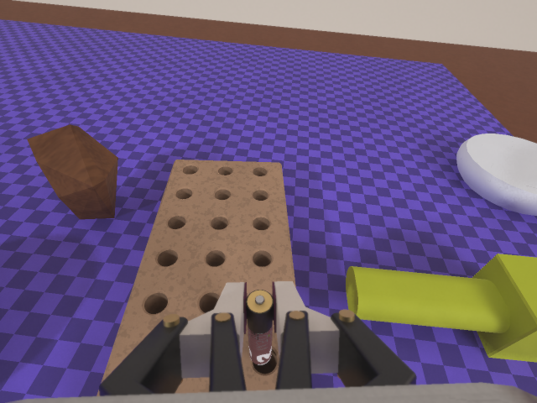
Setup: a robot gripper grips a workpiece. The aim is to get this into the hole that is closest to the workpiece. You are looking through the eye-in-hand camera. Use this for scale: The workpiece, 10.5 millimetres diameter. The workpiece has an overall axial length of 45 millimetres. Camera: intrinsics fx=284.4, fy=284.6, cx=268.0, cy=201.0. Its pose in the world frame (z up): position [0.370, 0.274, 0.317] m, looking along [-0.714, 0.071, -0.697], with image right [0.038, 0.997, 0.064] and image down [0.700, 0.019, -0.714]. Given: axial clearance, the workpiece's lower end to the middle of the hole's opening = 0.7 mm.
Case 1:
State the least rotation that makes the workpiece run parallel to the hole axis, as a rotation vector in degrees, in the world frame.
[-3, 6, 0]
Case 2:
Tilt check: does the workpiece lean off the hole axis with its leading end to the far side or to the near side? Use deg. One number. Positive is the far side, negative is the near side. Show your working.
If it were straight, the workpiece would be seen about 18° from end-on
It's seen about 23° from end-on
Its rear end leans 23 - 18 = 5° to the far side, so its leading end points to the near side
So: -5
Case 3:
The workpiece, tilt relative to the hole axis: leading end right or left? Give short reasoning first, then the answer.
Leading end at [260, 353]
30 mm back along its center line: [260, 320]
If it were straight, that would be at [263, 327]
The difference has a component of 4.8 px left
At about 2.48 px/mm, that's 4.8 / 2.48 = 1.9 mm
Its rear end leans asin(1.9 / 30) = 4° that way, so its leading end points right
So: Right
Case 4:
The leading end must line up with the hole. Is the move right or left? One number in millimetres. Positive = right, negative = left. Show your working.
Leading end at [260, 353], hole at [264, 359]
Gap along the axis ≈ 0.7 mm
Pushed straight in, it lands at [260, 353]
Its miss has a component of 5.2 px left
Scale that way ≈ 2.12 px/mm
Offset = 5.2 / 2.12 = 2.5 mm
So: 2.5
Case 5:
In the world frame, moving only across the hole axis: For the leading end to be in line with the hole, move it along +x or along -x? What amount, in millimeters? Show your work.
Move right ≈ 2.4 mm, along [0.18, 0.98, 0.00]
Move to the far side ≈ -1.8 mm, along [-0.98, 0.18, 0.00]
x: 2.4 × 0.18 + -1.8 × -0.98 = 2.2 mm
So: +x, 2.2 mm
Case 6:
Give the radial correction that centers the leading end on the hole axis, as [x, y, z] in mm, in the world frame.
[2.2, 2.1, 0.0]
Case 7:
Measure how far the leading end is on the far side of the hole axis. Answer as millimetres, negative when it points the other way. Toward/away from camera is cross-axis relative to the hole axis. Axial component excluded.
1.8
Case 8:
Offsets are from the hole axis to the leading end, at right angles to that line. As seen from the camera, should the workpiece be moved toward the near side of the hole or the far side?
near
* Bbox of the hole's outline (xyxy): [252, 345, 277, 373]
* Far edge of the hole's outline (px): [266, 345]
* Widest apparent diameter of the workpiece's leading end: 22 px
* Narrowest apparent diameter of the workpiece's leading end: 21 px
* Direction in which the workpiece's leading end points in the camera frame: [-0.01, 0.78, 0.62]
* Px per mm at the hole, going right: 2.1
